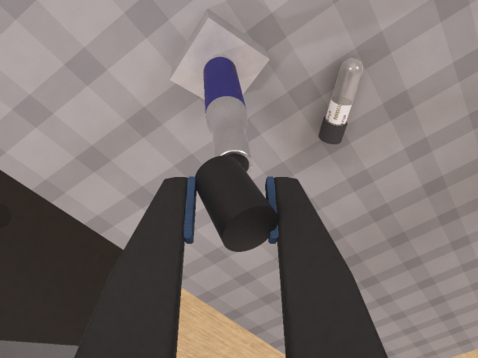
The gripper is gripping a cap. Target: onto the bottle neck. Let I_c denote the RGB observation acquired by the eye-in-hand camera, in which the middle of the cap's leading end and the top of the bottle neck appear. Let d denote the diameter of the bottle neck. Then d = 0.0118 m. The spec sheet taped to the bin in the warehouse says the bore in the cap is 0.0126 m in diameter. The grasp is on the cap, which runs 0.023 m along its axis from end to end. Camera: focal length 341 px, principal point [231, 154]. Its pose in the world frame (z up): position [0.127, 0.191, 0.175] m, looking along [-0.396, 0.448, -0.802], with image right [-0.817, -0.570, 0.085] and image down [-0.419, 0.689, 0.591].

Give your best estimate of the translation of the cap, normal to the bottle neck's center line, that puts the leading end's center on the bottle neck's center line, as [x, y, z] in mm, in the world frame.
[-4.0, -3.1, 0.0]
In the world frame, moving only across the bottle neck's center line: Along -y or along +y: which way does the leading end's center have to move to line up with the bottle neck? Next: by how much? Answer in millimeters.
3 mm -y
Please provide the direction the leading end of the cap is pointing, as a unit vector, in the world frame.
[0.23, 0.19, -0.95]
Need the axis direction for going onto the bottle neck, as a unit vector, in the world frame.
[0.00, 0.00, -1.00]
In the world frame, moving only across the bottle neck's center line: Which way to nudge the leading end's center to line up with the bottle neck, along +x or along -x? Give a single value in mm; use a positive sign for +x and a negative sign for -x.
-4
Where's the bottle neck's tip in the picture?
[233, 166]
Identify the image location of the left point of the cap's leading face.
[194, 184]
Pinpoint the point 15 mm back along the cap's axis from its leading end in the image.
[238, 209]
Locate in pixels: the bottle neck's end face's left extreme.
[214, 168]
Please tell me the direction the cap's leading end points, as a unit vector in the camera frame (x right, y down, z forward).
[-0.38, -0.53, 0.76]
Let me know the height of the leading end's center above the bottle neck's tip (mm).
4
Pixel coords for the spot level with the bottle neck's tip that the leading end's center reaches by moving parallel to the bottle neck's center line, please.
[217, 167]
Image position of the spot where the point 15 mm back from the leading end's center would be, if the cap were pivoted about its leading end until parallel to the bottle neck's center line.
[221, 213]
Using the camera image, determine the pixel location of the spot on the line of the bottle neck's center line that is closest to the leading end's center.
[235, 174]
